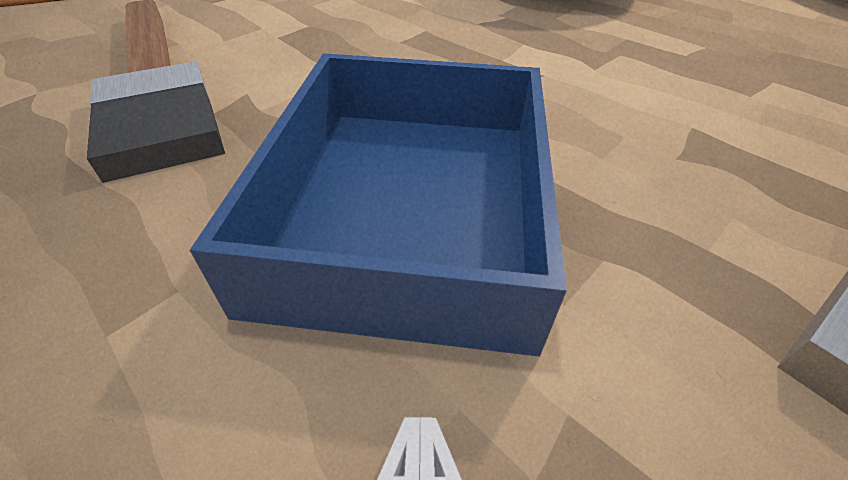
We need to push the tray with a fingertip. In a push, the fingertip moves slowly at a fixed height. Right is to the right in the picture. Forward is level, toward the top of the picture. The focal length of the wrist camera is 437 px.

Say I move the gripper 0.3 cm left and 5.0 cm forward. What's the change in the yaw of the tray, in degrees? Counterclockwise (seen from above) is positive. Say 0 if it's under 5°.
0
